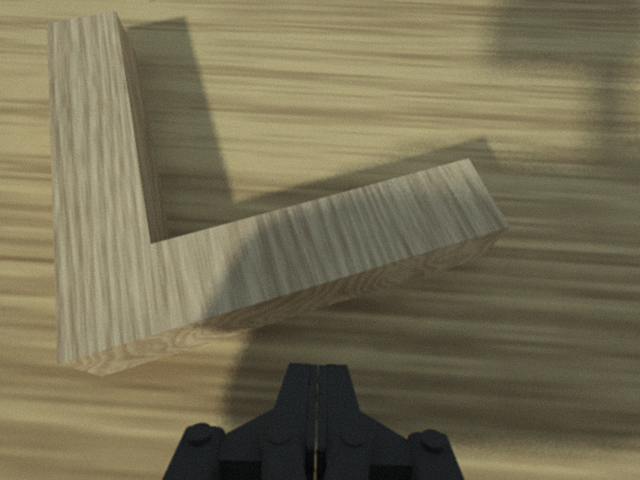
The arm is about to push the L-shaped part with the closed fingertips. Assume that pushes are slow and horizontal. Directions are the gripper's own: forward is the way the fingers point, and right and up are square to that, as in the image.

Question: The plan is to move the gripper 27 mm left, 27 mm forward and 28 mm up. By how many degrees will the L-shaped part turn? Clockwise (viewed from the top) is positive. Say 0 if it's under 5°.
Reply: 0

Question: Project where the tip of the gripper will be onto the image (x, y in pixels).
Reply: [232, 251]

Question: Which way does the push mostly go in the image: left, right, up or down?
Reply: up

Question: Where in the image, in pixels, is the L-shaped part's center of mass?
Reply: [199, 201]
